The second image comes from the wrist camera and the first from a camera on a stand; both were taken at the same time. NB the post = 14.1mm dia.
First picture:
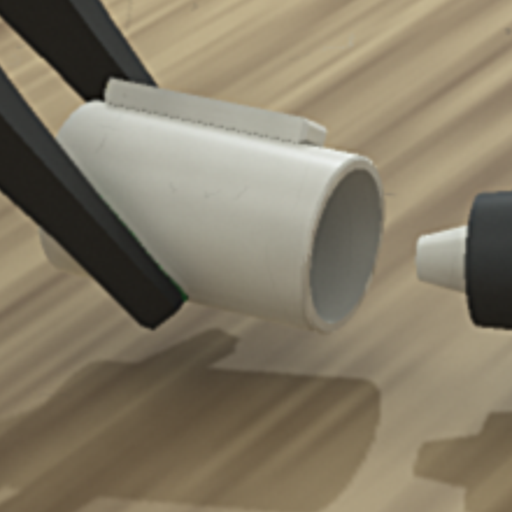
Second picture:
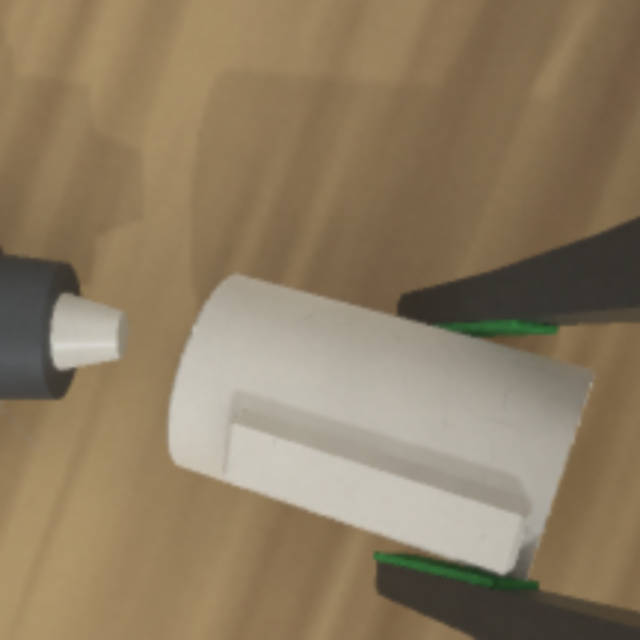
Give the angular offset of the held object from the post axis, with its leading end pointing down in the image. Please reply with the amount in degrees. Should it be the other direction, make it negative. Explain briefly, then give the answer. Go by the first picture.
Leading end at (346, 246)
20 mm back along its center line: (167, 206)
If it were straight, that would be at (150, 243)
The difference has a component of 37.7 px up in the image
At about 10.13 px/mm, that's 37.7 / 10.13 = 3.7 mm
Its back end leans asin(3.7 / 20) = 11° that way, so its leading end points down in the image
Answer: 11
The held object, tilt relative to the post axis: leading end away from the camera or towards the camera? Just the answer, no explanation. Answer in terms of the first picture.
towards
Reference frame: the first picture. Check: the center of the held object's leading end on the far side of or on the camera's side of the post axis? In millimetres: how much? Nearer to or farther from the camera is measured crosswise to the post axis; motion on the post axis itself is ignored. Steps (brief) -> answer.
The first picture: leading end at (346, 246), post at (421, 259)
The second picture: leading end at (208, 370), post at (122, 335)
Let g be the gap along the axis, d the offset away from the first picture's camera, and s the offset downward in the first picture
s ≈ -1.1 mm
In the first picture it looks 7.3 mm out along the axis: 0.97 g - 0.23 d = 7.3
In the second picture it looks 2.6 mm across the axis (down is positive): 0.95 d - 0.32 s = 2.6
Solving: g = 8.1 mm, d = 2.4 mm
Answer: far side, 2.4 mm
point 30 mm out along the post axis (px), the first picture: (123, 254)
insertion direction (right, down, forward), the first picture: [0.96, 0.04, -0.29]
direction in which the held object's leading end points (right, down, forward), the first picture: [0.88, 0.24, -0.42]
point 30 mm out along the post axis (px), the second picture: (475, 357)
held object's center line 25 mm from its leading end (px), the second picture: (498, 459)
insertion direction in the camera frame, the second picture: [-0.95, -0.08, 0.31]
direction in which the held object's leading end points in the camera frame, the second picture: [-0.87, -0.29, 0.40]
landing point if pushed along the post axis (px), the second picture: (119, 364)
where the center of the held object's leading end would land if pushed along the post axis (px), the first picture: (427, 247)
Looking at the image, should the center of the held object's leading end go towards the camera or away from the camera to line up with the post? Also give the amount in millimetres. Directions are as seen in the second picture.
away, 0.3 mm
